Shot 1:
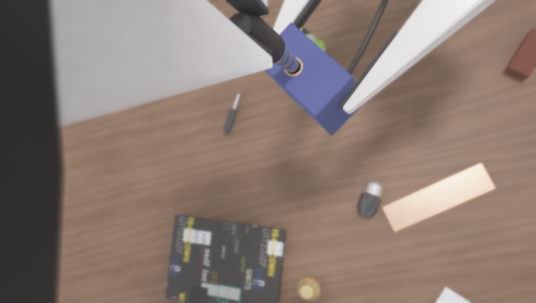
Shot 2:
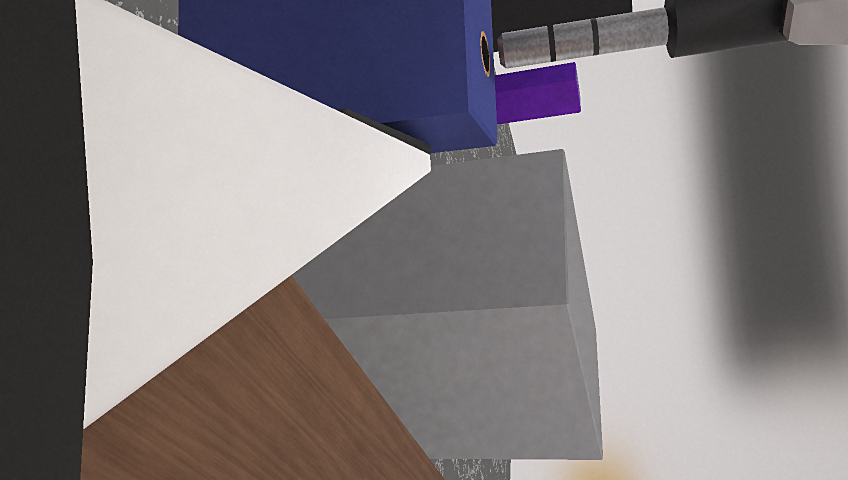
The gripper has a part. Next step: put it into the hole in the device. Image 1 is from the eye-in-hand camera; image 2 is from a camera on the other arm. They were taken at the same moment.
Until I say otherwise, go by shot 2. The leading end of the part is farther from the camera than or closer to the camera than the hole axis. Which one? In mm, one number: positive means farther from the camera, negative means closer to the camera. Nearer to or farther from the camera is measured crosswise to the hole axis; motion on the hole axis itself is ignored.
0

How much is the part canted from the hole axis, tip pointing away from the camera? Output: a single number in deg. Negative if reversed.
-7

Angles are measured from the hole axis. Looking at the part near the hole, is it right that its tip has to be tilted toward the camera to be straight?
No

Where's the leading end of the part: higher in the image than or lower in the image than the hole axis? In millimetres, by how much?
0 mm

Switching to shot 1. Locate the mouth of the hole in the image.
(293, 66)

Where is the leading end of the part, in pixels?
(292, 64)

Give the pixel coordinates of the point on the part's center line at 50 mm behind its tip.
(248, 32)

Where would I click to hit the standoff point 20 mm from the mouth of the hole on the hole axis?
(281, 50)

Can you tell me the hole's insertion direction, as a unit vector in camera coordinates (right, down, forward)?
[0.27, 0.10, 0.96]

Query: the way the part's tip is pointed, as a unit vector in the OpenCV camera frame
[0.31, -0.01, 0.95]

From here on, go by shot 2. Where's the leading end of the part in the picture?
(498, 51)

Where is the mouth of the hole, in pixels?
(485, 54)

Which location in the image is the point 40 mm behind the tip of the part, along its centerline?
(730, 15)

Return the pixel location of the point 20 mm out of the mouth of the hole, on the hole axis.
(597, 36)

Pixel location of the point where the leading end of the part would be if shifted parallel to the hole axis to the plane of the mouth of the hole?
(485, 53)

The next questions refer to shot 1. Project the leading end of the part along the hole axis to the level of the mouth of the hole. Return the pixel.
(293, 66)
